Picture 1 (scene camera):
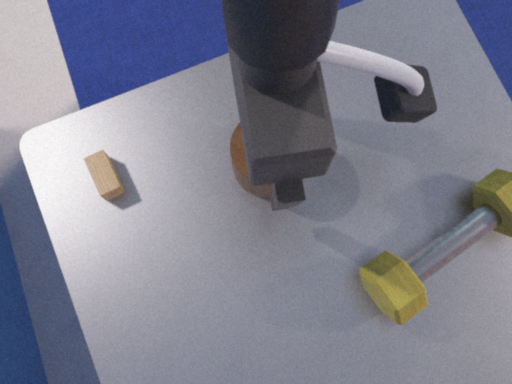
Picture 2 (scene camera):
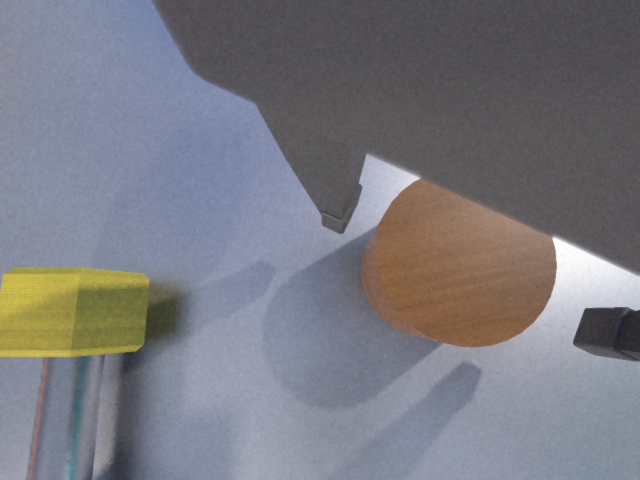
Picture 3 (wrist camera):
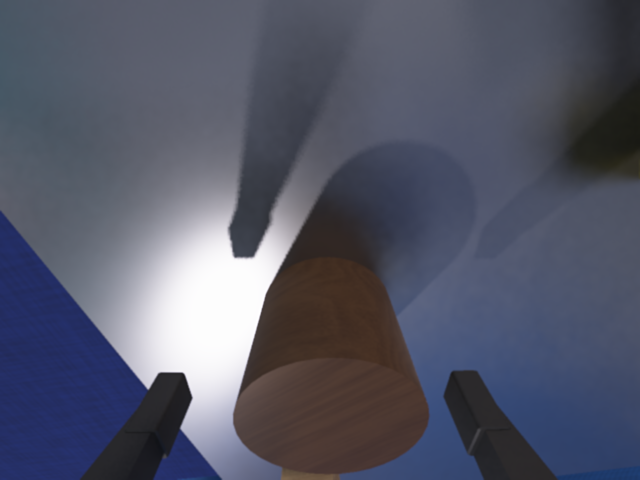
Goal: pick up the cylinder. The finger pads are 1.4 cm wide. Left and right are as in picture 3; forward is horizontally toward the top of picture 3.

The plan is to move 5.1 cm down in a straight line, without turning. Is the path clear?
No.
